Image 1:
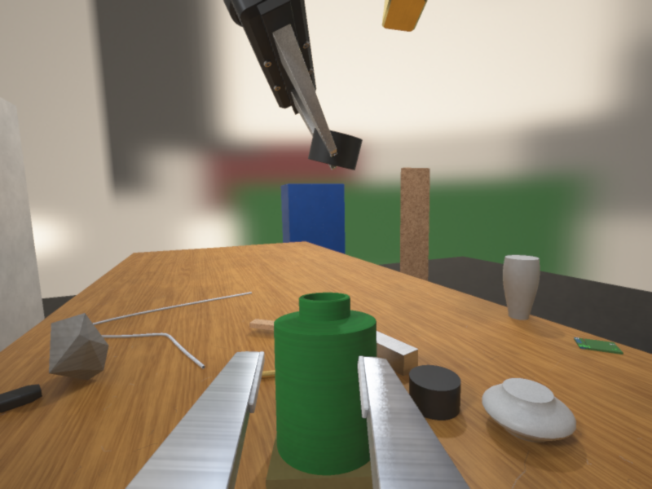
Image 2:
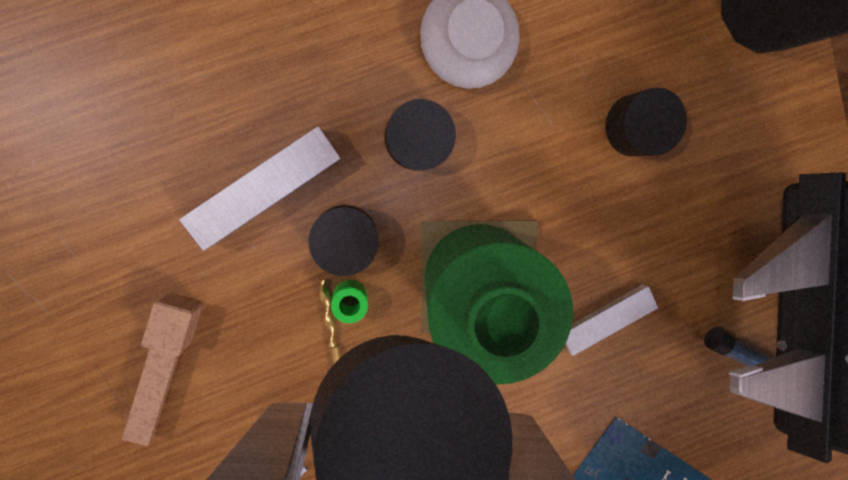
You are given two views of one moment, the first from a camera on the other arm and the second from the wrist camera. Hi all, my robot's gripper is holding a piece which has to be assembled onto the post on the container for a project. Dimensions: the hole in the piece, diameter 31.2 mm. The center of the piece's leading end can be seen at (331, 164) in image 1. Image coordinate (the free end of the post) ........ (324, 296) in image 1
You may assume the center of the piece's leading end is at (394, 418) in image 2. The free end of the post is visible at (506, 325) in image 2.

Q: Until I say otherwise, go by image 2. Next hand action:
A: Tilt the piece's back end 17 deg to the left and 10 deg away from the viewer, pivoting on its leading end. Move the piece 36 mm to the right and 18 mm away from the viewer. Then push it straight on.
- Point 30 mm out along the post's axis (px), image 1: (323, 245)
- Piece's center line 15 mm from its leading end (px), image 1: (336, 142)
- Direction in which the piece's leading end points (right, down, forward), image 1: [-0.23, 0.94, 0.25]
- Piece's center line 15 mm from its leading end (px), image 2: (410, 437)
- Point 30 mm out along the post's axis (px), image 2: (523, 354)
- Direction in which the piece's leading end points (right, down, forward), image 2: [-0.25, 0.11, 0.96]
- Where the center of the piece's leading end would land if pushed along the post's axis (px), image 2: (403, 306)
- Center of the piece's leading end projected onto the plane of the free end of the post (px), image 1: (334, 286)
